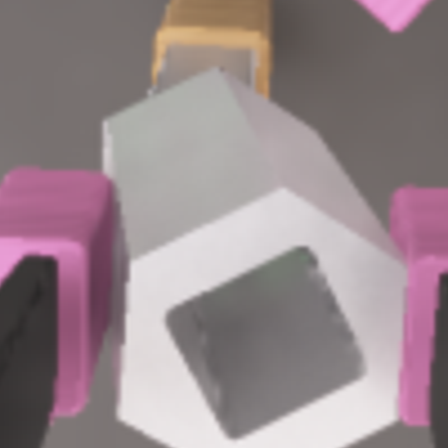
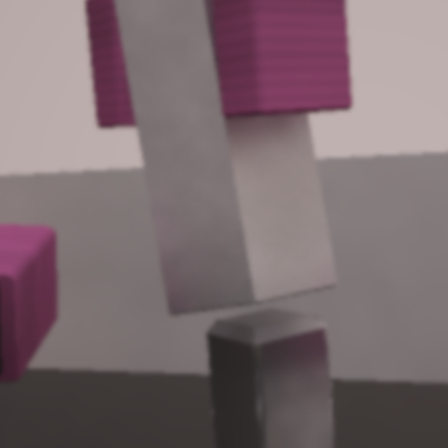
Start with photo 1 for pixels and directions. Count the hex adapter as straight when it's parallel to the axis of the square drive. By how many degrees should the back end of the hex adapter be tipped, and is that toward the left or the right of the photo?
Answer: 9°, toward the left.

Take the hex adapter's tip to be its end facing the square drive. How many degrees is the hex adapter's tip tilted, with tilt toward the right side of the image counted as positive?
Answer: -9°

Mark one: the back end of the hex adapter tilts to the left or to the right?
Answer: right

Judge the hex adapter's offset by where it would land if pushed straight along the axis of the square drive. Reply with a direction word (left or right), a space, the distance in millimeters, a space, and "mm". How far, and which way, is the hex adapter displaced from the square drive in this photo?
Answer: right 1.6 mm

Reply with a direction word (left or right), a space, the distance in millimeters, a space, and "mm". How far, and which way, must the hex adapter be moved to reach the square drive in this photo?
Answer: left 1.6 mm

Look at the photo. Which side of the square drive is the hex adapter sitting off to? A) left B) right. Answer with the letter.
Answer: B

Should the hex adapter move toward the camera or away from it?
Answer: away

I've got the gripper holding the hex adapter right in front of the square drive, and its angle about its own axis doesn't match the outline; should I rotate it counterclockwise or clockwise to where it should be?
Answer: Rotate it 27° clockwise.

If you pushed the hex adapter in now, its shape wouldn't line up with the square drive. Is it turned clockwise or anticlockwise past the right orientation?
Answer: It's turned anticlockwise past it.

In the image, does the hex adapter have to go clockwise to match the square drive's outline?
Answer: Yes.
